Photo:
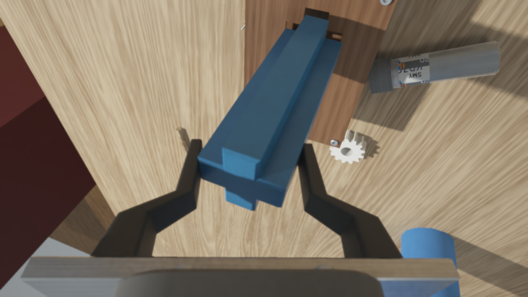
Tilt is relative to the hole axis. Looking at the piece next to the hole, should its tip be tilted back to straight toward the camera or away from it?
Its tip should be tilted back away from the camera.
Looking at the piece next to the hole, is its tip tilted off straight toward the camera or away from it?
Its tip is tilted off toward the camera.
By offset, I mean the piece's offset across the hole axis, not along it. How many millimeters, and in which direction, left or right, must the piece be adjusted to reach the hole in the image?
2 mm, left
